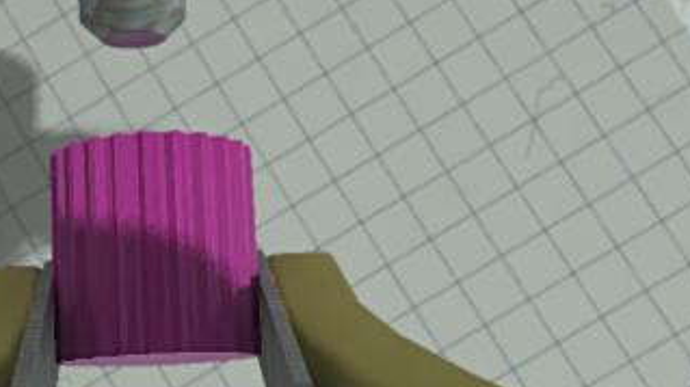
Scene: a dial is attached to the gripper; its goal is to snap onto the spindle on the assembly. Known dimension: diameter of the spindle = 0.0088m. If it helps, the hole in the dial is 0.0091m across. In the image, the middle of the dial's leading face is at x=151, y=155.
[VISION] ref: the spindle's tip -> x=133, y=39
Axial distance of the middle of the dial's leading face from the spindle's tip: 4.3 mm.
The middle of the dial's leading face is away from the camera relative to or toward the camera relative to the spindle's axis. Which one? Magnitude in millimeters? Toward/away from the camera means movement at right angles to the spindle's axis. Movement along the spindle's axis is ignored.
away, 28.0 mm

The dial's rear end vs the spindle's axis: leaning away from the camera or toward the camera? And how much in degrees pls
toward, 3°

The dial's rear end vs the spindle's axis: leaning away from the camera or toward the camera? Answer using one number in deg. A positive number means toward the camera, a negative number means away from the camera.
3

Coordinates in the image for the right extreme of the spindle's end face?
x=166, y=38

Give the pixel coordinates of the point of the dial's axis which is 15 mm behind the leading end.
x=156, y=297

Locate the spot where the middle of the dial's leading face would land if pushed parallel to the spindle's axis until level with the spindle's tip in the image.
x=149, y=115

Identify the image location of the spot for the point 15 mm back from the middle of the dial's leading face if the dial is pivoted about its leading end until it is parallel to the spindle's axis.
x=157, y=298

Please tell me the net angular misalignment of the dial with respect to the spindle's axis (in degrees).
3°
